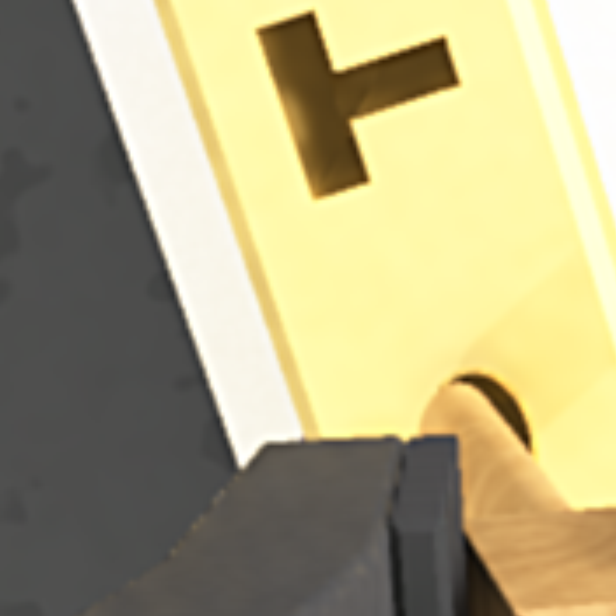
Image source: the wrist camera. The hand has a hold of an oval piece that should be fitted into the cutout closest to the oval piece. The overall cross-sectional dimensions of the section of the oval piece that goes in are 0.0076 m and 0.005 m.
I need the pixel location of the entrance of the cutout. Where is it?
(484, 439)
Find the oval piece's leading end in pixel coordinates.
(459, 447)
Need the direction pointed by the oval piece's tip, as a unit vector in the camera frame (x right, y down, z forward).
[-0.12, -0.29, 0.95]
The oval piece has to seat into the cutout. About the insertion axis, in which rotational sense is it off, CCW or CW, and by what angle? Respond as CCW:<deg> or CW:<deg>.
CW:14.6
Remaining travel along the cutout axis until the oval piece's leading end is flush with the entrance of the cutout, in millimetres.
Hard to tell from nearly end-on: about 0 to 9 mm. A side view would help.
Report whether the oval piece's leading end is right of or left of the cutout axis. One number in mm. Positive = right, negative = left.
-1
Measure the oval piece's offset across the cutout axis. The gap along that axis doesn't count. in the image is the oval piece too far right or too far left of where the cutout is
too far left
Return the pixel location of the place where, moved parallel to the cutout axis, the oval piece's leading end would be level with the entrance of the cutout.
(461, 434)
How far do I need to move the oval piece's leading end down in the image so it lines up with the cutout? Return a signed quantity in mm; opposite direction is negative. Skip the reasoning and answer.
0
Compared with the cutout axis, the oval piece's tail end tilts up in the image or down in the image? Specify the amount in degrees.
up, 2.4 degrees
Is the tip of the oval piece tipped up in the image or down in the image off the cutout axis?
down
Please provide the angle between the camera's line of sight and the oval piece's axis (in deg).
11.9 degrees
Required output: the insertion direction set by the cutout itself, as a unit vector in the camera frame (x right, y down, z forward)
[0.03, -0.33, 0.94]
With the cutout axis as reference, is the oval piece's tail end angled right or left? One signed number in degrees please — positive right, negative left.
8.6
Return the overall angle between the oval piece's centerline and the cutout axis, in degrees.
9.0 degrees
